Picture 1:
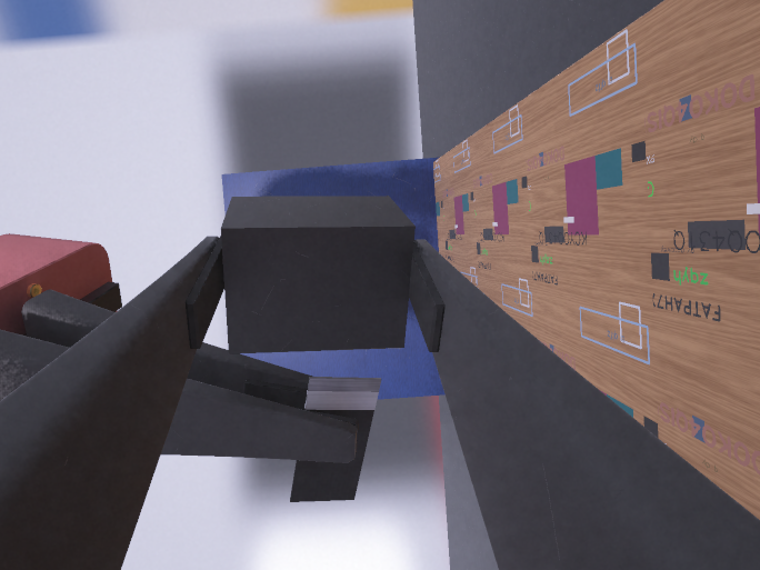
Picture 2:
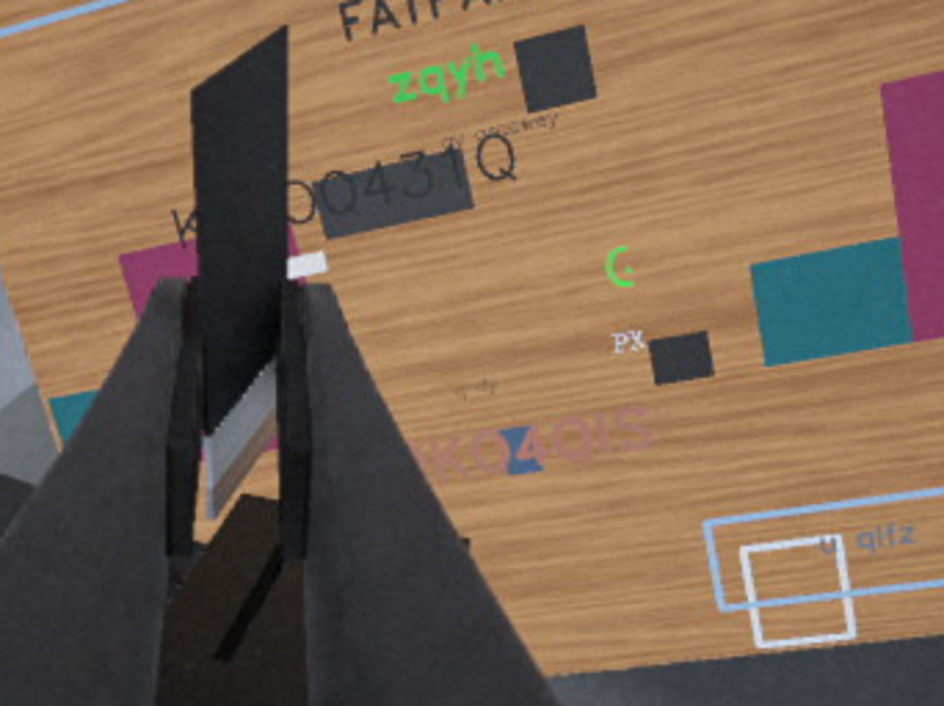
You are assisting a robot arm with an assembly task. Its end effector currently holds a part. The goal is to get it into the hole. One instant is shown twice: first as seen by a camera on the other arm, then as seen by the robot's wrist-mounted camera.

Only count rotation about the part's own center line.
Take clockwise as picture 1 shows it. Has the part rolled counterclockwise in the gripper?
Yes

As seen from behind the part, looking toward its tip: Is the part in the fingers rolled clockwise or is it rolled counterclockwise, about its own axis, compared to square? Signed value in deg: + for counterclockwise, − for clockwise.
-22.9

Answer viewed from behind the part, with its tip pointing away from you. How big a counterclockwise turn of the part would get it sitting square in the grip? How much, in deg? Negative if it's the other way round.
22.9
